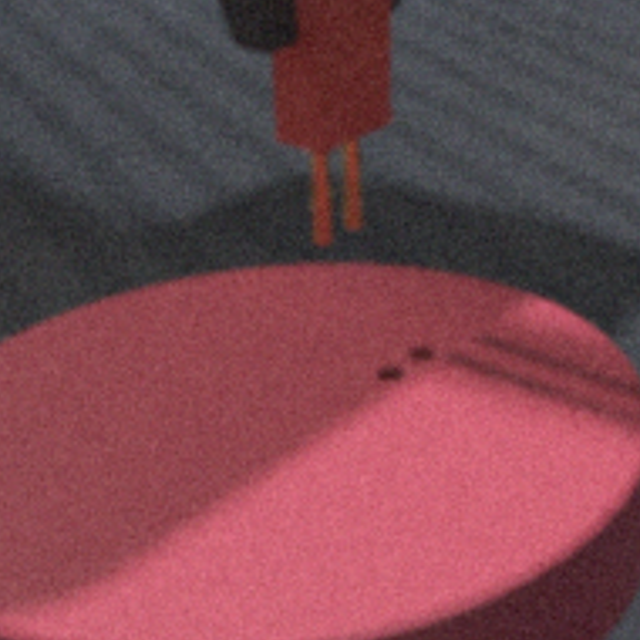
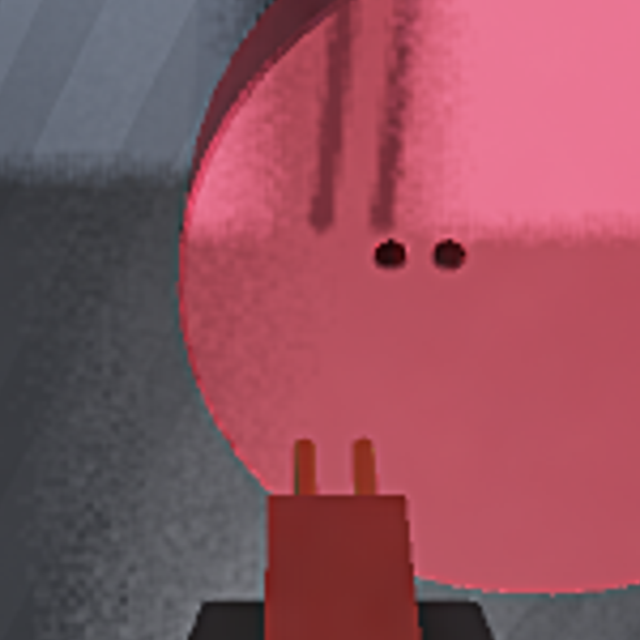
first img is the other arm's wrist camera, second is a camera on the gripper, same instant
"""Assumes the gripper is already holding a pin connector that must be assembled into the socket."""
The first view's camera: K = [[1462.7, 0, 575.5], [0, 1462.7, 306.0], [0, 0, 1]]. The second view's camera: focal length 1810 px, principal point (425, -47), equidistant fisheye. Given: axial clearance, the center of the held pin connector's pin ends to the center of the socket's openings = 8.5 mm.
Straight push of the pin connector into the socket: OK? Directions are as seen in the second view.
No. Tilt the pin connector's rear end 4° away from the camera, pivoting on its leading end. Move the pin connector 8.4 mm right and 14.1 mm toward the camera. Then slide it straight in.
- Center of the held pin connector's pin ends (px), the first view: (338, 233)
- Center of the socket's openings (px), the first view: (408, 363)
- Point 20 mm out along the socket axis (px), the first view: (396, 177)
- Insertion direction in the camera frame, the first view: [0.01, 0.90, 0.43]
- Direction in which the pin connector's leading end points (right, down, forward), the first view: [-0.05, 0.88, 0.47]
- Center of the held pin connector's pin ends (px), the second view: (333, 447)
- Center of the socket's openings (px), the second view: (419, 255)
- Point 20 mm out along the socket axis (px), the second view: (432, 386)
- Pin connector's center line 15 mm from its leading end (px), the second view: (337, 548)
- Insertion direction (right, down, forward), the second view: [-0.05, -0.36, 0.93]
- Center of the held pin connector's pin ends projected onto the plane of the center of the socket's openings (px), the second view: (332, 392)
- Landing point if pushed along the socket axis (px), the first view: (344, 304)
